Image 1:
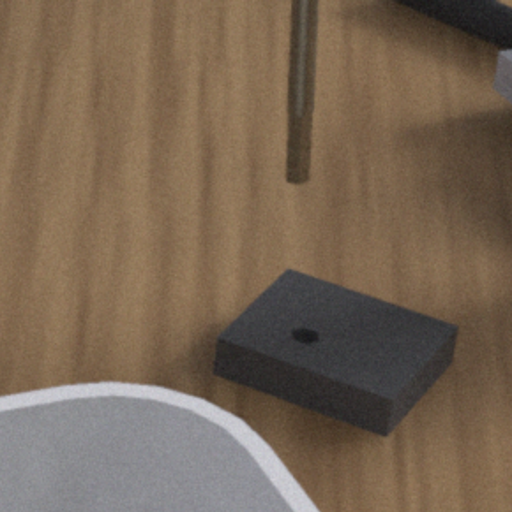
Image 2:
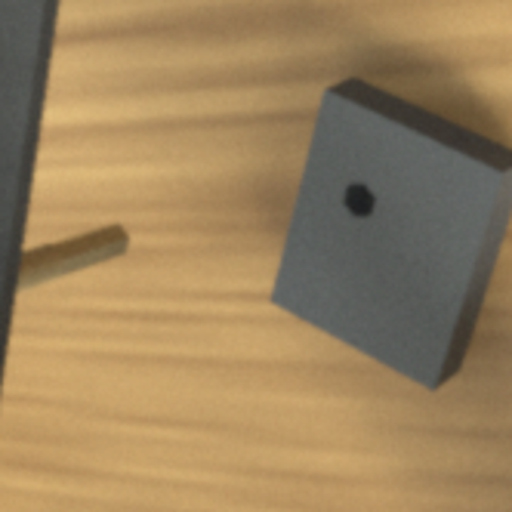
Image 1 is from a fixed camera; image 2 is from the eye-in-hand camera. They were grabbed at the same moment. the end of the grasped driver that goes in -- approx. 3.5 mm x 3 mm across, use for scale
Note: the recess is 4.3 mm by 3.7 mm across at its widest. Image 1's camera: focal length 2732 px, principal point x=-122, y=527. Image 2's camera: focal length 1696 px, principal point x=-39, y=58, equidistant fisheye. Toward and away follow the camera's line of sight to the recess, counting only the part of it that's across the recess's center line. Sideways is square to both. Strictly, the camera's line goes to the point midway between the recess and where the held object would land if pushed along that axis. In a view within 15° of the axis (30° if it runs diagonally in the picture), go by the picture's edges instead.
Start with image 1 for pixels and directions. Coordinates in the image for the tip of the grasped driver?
x=297, y=179

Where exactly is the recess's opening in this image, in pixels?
x=305, y=336

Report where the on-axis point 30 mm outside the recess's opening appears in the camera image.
x=332, y=147

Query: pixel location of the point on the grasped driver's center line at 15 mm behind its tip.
x=301, y=75

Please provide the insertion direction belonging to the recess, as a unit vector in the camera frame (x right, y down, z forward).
[-0.02, 0.79, 0.61]

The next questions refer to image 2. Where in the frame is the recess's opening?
x=359, y=200

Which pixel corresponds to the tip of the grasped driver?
x=117, y=238

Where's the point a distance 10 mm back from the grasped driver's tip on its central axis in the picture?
x=51, y=261

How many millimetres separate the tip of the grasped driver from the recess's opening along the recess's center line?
29.7 mm

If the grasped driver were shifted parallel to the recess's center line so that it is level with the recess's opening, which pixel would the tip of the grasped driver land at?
x=285, y=161

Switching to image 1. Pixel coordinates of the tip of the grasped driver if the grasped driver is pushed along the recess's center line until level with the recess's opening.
x=272, y=367

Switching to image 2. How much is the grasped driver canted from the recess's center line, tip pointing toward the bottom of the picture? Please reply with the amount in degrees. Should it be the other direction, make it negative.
3

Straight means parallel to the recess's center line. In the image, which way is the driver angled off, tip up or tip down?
Tip down

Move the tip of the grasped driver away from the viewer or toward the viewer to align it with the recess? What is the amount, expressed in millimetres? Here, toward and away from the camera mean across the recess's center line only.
Toward, 6.5 mm

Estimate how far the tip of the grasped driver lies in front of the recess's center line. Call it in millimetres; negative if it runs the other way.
-6.5

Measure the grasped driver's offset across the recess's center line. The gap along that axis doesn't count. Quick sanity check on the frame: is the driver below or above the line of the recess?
Above

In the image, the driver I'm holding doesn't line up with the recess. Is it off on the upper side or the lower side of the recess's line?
upper

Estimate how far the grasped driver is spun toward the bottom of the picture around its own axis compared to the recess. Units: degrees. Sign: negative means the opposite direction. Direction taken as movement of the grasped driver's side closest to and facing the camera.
-2

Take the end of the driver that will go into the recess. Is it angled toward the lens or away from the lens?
Away from the lens

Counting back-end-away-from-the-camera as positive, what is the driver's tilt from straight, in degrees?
-3 degrees
